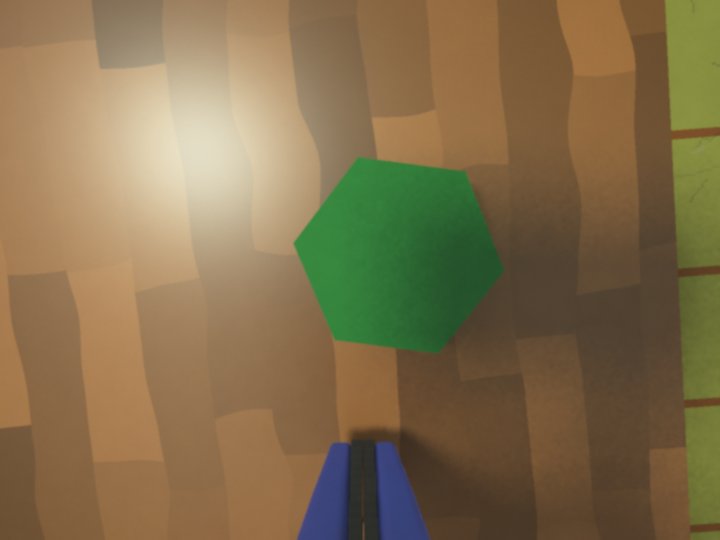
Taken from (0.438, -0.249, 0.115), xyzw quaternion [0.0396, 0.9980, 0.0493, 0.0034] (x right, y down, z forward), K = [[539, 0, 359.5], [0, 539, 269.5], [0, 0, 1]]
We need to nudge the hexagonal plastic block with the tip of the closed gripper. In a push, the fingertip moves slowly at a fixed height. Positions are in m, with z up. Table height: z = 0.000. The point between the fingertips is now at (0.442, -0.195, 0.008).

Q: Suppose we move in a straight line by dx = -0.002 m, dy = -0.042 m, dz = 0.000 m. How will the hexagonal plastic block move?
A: It slides, and turns clockwise by about 15° (seen from above).

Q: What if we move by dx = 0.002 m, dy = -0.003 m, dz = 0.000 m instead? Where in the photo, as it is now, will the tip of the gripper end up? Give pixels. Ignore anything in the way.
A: (350, 463)

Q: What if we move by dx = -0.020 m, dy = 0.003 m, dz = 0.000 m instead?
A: (458, 483)
